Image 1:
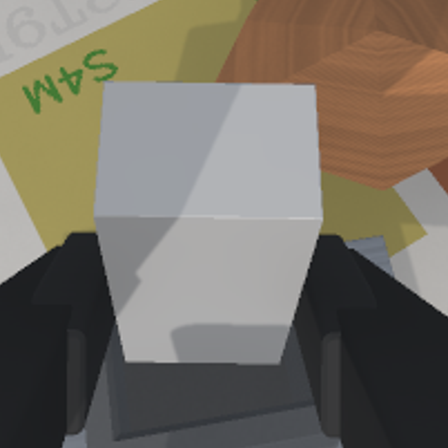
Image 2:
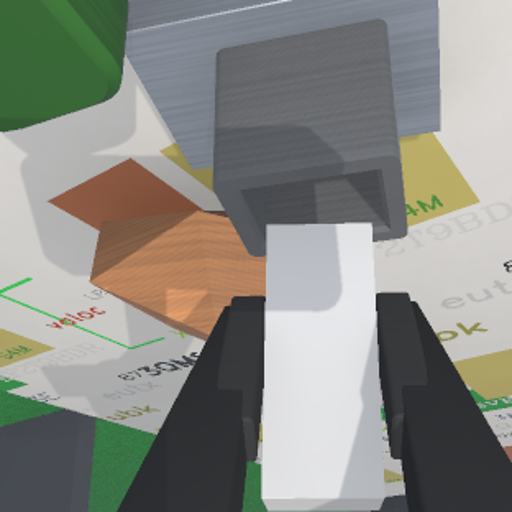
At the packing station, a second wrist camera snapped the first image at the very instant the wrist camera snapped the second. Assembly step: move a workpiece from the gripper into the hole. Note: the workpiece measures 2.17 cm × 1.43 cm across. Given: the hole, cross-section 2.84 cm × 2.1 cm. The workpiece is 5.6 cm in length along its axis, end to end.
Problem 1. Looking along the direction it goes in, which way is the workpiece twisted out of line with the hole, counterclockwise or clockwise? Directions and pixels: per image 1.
It's twisted 10° clockwise out of line.
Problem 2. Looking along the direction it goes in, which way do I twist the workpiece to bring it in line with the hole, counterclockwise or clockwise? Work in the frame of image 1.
Twist it 10° counterclockwise.
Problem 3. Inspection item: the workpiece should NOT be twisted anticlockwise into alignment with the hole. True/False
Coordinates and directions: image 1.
False
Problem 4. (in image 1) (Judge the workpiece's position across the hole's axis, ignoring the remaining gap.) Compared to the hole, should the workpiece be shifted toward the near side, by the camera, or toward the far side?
Toward the near side, 2.4 mm.
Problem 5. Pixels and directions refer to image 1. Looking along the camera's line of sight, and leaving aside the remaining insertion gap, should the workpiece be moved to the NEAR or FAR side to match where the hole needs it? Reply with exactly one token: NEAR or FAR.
NEAR
